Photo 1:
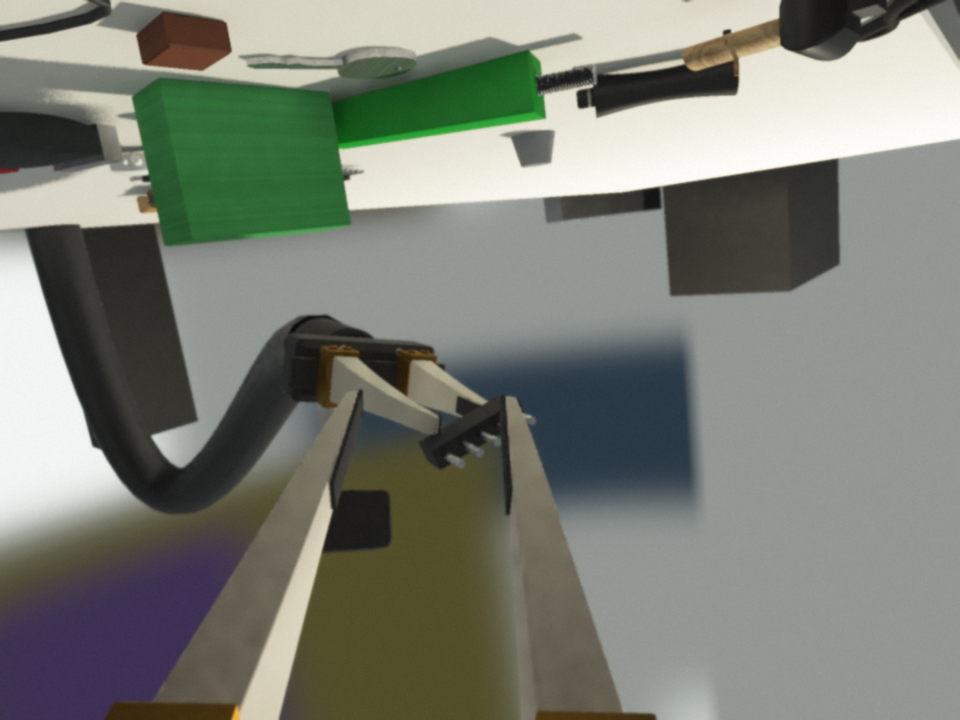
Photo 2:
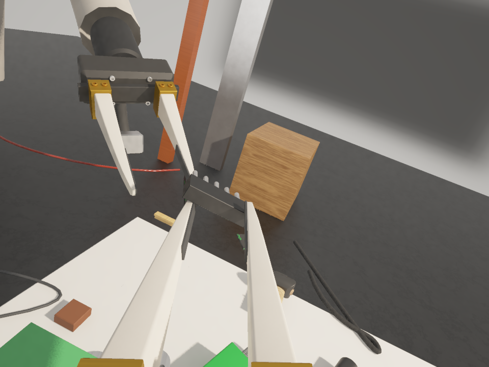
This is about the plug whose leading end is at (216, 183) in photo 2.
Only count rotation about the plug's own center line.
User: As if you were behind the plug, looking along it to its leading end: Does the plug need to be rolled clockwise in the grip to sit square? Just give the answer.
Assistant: no

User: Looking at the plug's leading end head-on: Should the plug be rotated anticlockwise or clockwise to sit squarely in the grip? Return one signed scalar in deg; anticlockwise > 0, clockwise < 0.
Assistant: -30

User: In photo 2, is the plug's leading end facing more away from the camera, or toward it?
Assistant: away

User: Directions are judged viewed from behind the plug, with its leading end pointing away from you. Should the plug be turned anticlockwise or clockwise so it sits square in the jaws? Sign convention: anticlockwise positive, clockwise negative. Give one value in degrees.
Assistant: 30
